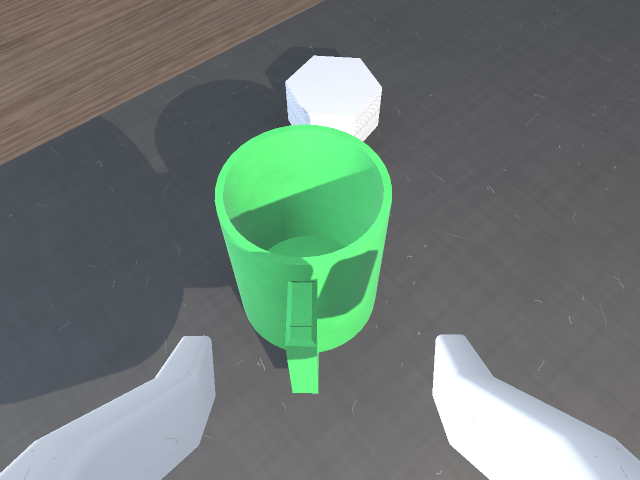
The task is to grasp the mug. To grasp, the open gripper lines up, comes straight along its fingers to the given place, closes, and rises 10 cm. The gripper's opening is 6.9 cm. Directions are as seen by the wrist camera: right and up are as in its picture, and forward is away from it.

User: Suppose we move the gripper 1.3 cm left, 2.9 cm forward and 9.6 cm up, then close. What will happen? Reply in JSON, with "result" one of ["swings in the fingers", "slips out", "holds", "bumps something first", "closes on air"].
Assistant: {"result": "closes on air"}

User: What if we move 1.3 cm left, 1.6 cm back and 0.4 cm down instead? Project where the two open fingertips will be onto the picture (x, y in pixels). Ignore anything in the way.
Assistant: (156, 396) and (399, 395)

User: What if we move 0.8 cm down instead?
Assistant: (213, 395) and (433, 394)
